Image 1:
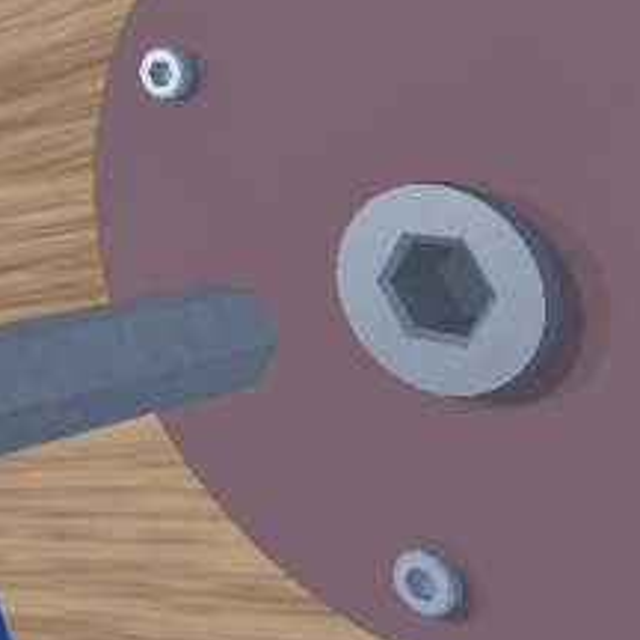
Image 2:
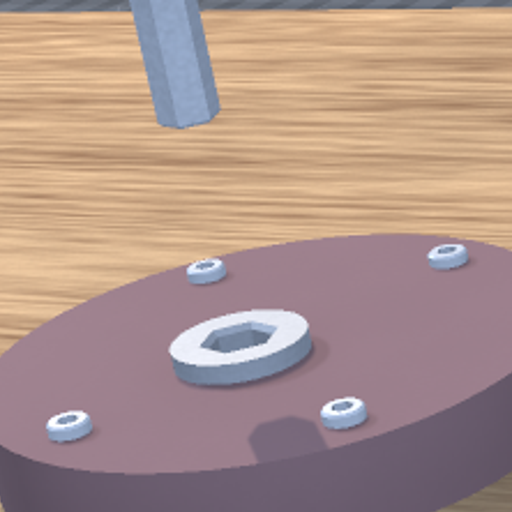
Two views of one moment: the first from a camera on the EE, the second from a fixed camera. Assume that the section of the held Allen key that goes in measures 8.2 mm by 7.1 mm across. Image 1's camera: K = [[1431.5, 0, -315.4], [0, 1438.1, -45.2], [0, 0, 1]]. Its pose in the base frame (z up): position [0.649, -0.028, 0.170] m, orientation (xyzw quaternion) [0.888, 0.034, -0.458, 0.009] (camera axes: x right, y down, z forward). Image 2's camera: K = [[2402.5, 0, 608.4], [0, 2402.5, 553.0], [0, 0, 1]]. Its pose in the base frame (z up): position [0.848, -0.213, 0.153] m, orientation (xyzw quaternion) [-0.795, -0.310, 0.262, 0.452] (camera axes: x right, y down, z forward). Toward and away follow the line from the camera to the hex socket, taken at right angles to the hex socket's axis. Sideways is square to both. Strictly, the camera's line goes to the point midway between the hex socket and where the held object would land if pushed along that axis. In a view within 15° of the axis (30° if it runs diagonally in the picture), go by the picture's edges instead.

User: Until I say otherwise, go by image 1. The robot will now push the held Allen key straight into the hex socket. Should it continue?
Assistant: Yes. It's lined up and straight, so guide it straight in.
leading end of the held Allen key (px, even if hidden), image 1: [235, 331]
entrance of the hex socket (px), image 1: [434, 288]
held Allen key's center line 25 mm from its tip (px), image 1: [17, 383]
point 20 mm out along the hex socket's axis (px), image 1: [309, 318]
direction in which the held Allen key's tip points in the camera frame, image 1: [0.81, 0.01, 0.58]
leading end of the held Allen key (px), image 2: [190, 120]
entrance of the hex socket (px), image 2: [238, 336]
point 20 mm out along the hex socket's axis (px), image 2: [206, 194]
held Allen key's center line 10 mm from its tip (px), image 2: [173, 43]
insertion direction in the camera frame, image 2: [0.14, 0.88, 0.46]
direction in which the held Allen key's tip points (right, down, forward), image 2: [0.14, 0.88, 0.46]
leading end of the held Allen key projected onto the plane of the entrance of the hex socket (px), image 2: [238, 336]
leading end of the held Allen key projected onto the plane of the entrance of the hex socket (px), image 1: [431, 285]

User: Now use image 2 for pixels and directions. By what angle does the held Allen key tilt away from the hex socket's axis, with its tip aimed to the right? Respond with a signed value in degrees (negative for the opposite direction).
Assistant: 0
